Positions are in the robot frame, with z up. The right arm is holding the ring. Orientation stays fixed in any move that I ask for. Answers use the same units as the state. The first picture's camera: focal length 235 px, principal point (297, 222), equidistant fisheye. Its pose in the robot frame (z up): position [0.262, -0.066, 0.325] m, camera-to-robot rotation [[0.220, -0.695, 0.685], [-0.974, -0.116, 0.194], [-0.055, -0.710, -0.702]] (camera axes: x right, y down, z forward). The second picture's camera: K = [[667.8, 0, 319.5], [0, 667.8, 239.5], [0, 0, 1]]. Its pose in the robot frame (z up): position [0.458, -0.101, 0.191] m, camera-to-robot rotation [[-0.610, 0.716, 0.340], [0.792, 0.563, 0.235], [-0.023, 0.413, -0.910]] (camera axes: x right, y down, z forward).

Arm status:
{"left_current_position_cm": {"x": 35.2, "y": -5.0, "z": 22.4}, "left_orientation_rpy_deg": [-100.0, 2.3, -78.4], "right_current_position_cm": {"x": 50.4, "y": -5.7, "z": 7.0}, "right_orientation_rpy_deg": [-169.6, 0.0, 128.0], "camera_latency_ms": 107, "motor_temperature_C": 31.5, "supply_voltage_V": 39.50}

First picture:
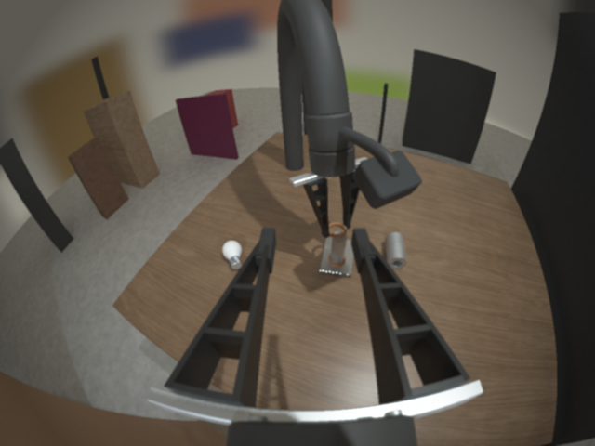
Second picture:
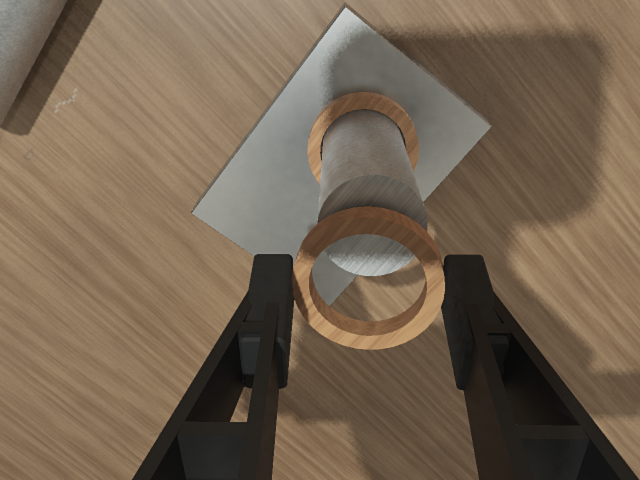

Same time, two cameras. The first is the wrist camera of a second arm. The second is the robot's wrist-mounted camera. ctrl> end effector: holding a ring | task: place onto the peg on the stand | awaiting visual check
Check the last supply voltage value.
39.50 V

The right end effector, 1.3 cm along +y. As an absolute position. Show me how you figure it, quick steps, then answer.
Now at {"x": 50.4, "y": -5.7, "z": 7.0}
Move by {"x": 0.0, "y": 1.3, "z": 0.0}
x: 50.4 + 0.0 = 50.4
y: -5.7 + 1.3 = -4.4
z: 7.0 + 0.0 = 7.0
Answer: {"x": 50.4, "y": -4.4, "z": 7.0}
